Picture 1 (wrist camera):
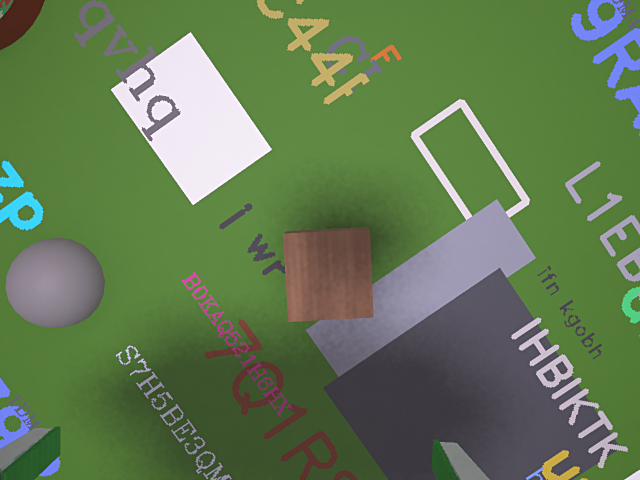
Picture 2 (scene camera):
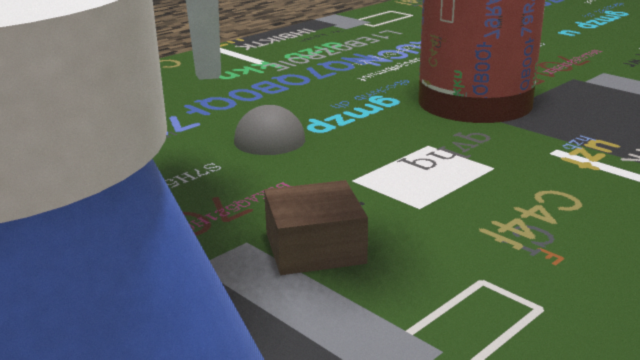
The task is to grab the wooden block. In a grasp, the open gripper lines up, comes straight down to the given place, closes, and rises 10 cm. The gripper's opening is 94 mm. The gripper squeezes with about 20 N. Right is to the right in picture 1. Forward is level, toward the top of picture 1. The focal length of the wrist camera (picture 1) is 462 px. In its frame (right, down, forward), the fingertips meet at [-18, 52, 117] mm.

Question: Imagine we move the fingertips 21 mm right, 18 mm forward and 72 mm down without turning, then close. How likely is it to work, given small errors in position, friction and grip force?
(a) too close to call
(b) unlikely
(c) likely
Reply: a

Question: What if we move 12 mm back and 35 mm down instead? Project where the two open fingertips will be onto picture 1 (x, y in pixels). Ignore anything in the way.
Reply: [120, 422] and [405, 432]

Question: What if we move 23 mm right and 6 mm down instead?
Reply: [160, 429] and [513, 441]

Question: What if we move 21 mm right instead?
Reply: [143, 440] and [513, 452]

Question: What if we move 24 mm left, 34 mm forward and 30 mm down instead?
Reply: [32, 285] and [333, 297]

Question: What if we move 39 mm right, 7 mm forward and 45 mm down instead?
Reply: [242, 355] and [510, 365]
